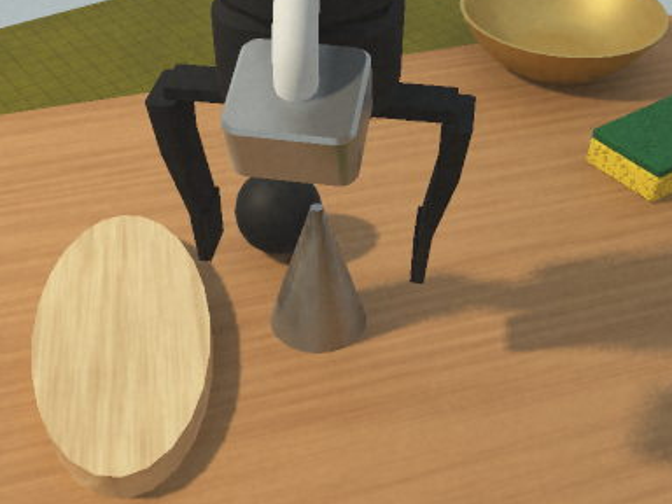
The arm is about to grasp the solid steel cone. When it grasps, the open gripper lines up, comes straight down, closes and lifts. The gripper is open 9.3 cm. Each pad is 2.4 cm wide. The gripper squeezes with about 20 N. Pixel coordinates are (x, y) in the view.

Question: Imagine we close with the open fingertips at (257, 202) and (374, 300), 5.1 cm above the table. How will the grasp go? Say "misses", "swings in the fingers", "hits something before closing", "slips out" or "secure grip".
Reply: secure grip
